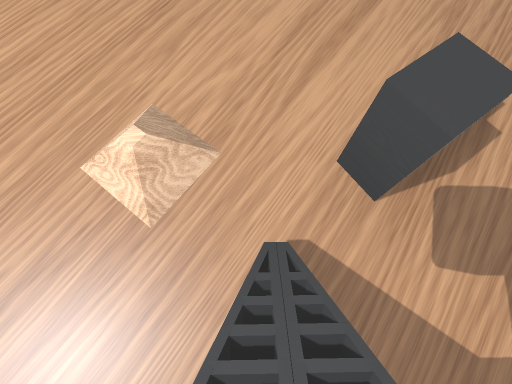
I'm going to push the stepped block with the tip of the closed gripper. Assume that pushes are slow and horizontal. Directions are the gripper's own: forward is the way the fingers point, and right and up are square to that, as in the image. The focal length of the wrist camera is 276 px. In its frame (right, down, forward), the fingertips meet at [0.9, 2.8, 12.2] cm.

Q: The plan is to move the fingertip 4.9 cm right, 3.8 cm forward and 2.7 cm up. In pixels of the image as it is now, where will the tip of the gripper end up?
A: [367, 159]

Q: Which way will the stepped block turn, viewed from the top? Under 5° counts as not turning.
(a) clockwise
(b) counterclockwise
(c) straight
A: c
